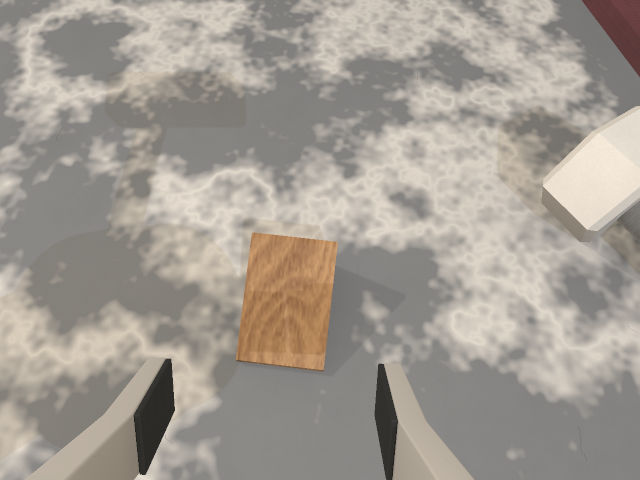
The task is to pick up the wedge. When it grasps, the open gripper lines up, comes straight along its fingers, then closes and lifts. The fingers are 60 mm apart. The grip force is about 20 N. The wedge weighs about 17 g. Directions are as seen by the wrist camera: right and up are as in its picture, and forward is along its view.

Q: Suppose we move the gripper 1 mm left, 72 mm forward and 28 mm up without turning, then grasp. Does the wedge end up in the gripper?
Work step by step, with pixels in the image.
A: Open fingertips: [222, 272] and [355, 276]
Their height above the table: 14 mm
Way in: clear.
The fingers overlap it by 10 mm from their tips.
Width at the pads: 39 mm
Once gripped, the pads press on it about 5° from head-on.
Weight: about 17 g
Center of mass: [289, 290]
The pads can hold that.
Answer: Yes

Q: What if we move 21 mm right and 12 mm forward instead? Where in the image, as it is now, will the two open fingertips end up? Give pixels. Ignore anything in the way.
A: [250, 373] and [437, 377]

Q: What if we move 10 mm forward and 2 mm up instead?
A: [184, 366] and [372, 371]
